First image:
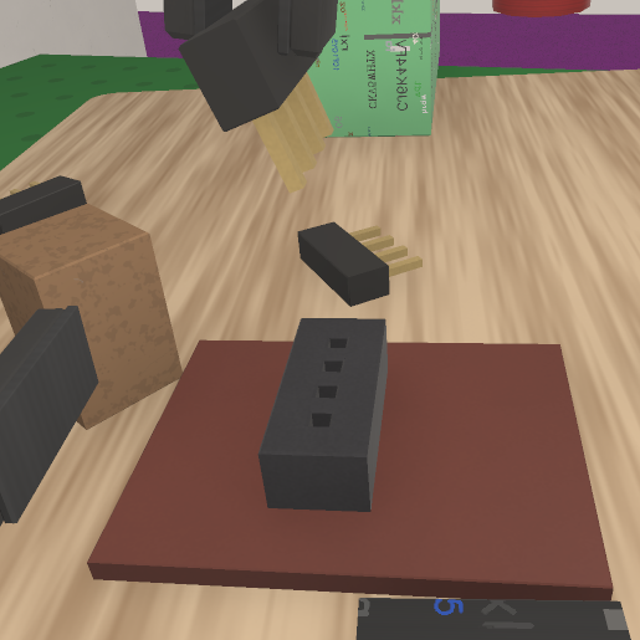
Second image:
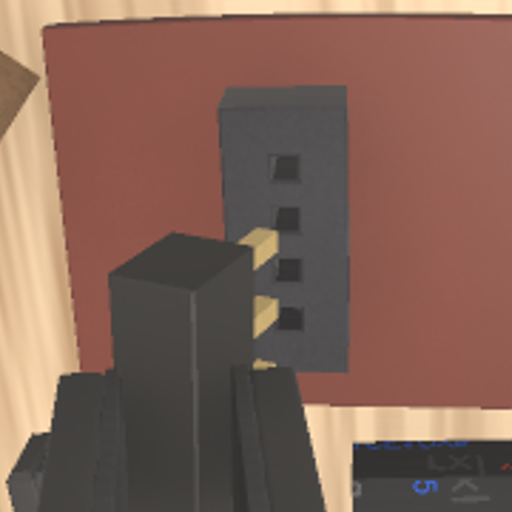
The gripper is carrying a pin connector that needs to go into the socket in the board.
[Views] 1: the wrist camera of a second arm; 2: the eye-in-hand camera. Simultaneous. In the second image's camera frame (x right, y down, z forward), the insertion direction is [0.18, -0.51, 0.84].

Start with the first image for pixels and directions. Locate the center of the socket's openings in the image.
(329, 377)
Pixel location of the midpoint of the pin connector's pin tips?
(313, 159)
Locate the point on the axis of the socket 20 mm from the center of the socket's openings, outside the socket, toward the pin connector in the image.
(320, 285)
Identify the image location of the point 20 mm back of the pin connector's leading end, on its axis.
(255, 39)
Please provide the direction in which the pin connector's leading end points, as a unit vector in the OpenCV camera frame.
[0.41, 0.78, 0.47]
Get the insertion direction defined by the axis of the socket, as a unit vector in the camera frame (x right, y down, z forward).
[0.06, 0.83, 0.56]
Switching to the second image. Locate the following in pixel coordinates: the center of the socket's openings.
(286, 246)
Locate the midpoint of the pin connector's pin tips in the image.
(266, 339)
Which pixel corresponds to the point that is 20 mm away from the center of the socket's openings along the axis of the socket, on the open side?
(278, 301)
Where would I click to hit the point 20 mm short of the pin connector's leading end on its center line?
(180, 419)
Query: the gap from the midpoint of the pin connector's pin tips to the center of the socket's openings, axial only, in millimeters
41.1 mm
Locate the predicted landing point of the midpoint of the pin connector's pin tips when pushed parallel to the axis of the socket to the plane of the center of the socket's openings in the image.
(286, 216)
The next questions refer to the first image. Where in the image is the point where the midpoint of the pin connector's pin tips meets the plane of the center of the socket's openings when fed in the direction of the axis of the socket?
(332, 362)
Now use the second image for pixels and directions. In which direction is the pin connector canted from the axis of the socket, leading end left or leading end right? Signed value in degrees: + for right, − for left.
+21
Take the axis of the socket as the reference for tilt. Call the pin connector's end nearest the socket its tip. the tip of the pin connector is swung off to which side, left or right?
right
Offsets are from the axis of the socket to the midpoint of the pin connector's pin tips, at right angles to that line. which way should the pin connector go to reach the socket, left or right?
right
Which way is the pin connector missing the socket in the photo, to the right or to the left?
It's missing it to the left.
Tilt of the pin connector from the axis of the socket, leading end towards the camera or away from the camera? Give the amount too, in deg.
towards, 3°
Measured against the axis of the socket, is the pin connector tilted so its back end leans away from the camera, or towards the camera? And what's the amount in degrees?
away, 3°
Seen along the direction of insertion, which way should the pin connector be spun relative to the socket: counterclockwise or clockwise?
It should be spun counterclockwise.
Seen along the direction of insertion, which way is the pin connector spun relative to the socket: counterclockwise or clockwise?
It's spun clockwise.
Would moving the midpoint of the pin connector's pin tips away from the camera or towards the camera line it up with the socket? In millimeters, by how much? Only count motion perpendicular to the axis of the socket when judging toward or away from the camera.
away, 4.7 mm
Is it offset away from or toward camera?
Toward
